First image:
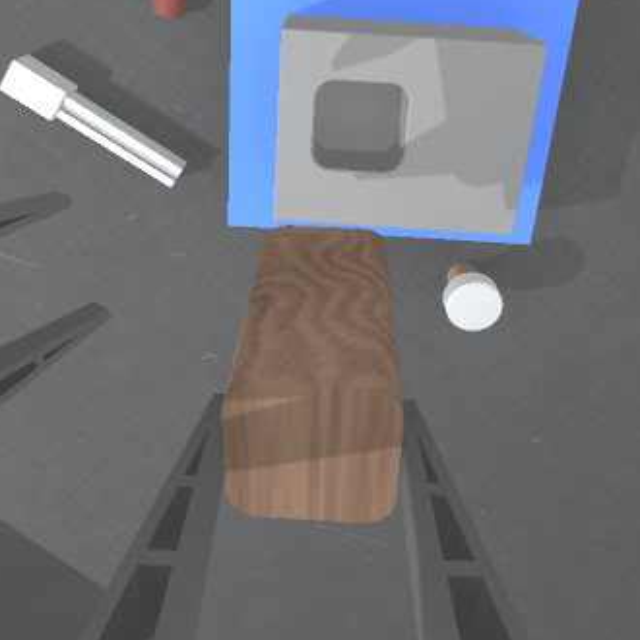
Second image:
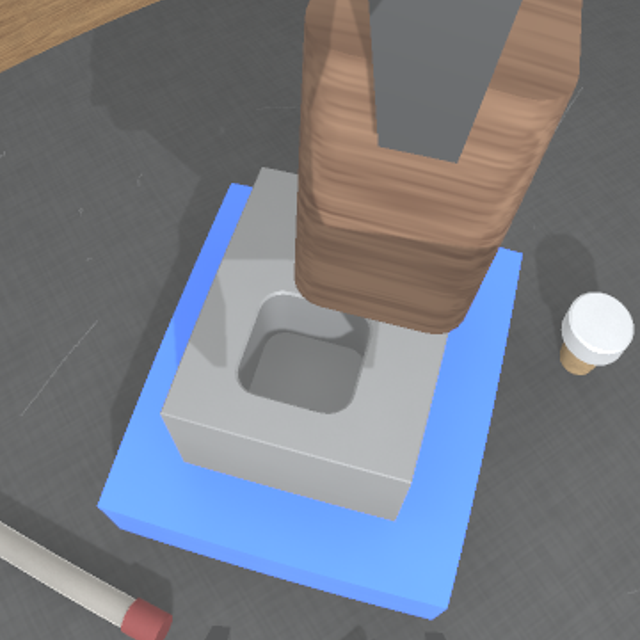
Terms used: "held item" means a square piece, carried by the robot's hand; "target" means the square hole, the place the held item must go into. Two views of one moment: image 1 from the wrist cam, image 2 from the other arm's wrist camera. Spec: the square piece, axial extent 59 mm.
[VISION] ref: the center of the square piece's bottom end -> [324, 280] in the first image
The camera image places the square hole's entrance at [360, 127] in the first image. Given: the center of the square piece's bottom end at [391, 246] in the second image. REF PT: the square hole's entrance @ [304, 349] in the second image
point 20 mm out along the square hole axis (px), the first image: [363, 144]
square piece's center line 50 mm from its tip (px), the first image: [314, 419]
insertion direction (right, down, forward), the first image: [0.02, -0.37, 0.93]
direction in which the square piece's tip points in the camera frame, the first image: [0.06, -0.41, 0.91]
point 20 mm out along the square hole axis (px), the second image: [303, 314]
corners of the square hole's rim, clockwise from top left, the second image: [267, 288], [375, 315], [345, 417], [230, 386]
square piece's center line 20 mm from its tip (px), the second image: [408, 180]
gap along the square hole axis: 75 mm
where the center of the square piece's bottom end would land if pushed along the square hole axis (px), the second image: [366, 404]
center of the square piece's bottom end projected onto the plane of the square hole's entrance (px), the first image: [325, 180]

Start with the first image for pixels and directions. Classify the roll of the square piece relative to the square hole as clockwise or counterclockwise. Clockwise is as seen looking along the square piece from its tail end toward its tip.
counterclockwise

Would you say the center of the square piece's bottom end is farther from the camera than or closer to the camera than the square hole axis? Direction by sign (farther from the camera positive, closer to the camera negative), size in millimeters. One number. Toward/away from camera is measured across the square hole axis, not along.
19

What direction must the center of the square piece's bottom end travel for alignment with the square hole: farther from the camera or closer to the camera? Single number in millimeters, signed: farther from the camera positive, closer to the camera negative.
-19

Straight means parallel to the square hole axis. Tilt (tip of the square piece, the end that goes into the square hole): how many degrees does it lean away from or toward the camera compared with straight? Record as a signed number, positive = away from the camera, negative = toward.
-3°

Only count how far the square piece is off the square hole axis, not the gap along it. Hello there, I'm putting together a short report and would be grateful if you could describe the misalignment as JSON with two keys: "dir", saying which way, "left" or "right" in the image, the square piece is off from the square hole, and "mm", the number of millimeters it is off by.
{"dir": "left", "mm": 14}

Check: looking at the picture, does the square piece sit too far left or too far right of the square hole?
Too far left

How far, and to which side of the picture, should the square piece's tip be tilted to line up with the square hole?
2° to the left

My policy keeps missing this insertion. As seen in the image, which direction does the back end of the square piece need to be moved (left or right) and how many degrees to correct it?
Right, 2 degrees
